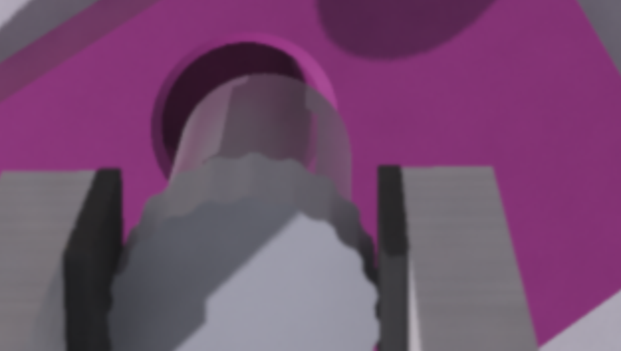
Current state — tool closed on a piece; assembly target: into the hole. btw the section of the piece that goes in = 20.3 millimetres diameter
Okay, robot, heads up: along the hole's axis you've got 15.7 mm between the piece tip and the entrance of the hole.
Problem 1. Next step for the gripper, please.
Swing the piece's back end 11.8° right and 4.0° toward the top of the picture, pivoting on its tip. Then push it straight in.
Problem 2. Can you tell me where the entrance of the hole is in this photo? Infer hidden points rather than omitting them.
(245, 124)
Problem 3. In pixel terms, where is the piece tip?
(265, 153)
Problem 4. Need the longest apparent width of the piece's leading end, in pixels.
153 px
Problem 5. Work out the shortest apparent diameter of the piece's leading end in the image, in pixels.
145 px
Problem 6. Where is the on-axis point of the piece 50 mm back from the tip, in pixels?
(244, 322)
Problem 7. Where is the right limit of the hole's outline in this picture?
(326, 119)
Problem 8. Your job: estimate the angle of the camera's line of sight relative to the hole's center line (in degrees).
15.8°
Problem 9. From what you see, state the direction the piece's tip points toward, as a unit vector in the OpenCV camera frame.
[-0.07, -0.19, 0.98]
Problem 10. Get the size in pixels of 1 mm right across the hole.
7.8
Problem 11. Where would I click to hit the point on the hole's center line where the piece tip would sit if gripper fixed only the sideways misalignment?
(265, 154)
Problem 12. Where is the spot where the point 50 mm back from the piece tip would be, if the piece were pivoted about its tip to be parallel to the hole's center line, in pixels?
(353, 281)
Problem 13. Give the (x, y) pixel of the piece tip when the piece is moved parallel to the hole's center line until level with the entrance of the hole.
(245, 124)
